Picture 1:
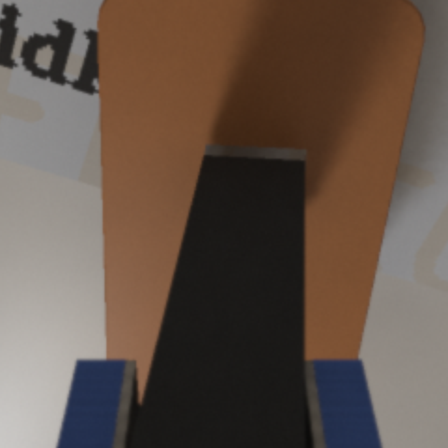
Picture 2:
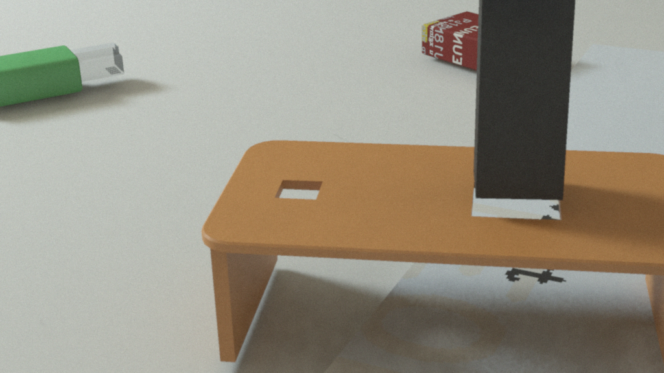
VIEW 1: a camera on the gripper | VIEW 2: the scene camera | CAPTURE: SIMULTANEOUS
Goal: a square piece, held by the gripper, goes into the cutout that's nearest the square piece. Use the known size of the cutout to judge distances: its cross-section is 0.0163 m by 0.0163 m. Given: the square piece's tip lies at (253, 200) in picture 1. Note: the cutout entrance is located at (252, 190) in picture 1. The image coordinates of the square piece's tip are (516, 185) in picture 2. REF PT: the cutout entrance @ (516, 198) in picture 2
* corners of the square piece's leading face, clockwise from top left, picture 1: (203, 154), (305, 160), (299, 243), (204, 237)
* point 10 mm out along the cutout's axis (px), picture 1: (255, 226)
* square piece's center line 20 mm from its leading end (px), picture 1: (243, 282)
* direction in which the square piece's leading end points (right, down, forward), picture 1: [0.11, -0.48, 0.87]
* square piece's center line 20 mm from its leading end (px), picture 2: (521, 81)
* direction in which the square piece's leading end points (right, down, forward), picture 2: [0.01, 0.94, 0.33]
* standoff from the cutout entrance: 0.3 cm
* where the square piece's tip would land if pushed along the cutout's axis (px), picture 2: (515, 198)
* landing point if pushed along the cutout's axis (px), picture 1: (252, 190)
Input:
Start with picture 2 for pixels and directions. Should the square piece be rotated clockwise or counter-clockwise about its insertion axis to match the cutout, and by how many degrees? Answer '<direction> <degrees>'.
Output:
clockwise 3
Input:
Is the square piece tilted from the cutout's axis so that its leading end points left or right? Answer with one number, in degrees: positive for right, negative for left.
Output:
0
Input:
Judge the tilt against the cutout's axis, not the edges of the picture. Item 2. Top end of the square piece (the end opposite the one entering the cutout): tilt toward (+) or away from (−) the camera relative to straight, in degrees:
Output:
-6°
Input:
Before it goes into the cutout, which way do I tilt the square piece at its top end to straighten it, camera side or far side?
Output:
Camera side
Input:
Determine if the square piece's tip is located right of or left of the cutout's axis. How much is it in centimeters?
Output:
0.0 cm
